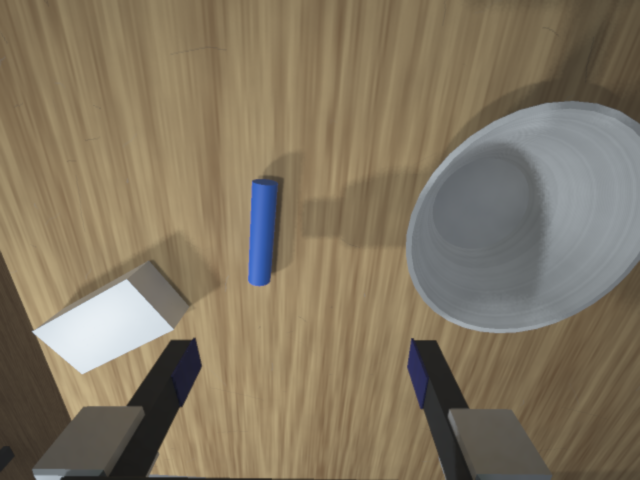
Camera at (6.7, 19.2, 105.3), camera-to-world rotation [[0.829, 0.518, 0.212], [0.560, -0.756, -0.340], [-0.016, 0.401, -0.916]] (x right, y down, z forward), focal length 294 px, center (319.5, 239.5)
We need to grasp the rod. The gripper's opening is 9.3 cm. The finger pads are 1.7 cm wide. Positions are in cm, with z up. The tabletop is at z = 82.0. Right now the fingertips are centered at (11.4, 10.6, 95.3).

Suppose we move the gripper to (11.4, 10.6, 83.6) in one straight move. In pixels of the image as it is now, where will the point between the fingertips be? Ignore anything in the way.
(313, 243)

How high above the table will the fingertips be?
1.6 cm

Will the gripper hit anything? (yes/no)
yes

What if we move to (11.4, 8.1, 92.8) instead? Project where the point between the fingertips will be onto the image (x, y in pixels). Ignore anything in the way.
(281, 346)

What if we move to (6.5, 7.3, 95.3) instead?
(171, 350)

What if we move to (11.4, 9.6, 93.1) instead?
(295, 332)

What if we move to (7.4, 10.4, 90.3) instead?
(248, 257)
